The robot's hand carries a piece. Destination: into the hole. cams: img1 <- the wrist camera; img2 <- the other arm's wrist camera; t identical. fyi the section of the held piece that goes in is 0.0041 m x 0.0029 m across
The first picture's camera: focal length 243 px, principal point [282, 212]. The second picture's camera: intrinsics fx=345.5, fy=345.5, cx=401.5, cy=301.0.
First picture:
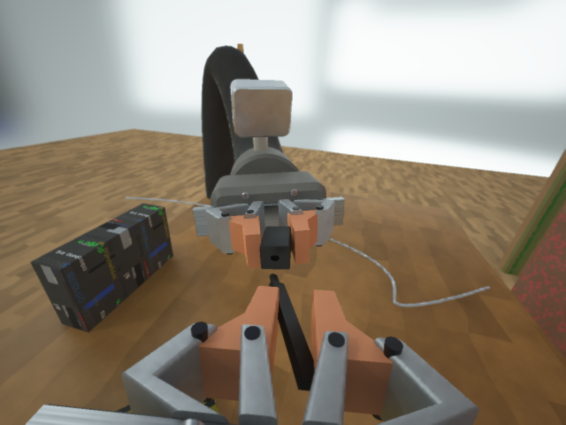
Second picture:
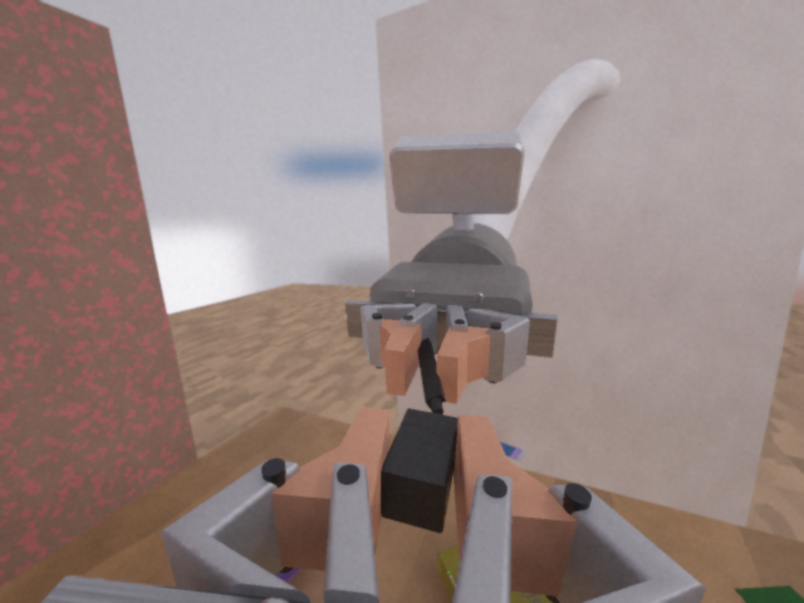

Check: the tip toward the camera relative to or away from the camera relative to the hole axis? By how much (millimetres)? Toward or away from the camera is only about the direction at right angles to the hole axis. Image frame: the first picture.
2 mm away
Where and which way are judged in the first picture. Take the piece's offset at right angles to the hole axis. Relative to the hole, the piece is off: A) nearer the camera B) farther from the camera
B
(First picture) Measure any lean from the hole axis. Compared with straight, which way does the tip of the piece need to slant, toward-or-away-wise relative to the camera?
Toward the camera
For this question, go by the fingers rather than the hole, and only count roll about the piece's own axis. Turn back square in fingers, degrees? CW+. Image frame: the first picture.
-27°
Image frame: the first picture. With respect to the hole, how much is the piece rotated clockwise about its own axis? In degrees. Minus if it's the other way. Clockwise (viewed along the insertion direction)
+30
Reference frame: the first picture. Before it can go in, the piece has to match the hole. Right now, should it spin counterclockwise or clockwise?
counterclockwise
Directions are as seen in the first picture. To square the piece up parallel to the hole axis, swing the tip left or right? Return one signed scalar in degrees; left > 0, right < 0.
-17
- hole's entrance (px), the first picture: [274, 258]
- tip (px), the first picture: [273, 276]
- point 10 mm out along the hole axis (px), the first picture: [272, 269]
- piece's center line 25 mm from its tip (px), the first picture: [286, 316]
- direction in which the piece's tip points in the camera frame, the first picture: [-0.24, -0.35, 0.90]
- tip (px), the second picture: [437, 412]
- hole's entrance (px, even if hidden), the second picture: [431, 432]
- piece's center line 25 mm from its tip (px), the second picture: [429, 372]
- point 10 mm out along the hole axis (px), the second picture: [438, 411]
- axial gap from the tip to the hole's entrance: 12 mm
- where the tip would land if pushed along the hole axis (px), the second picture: [430, 438]
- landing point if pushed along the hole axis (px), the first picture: [275, 261]
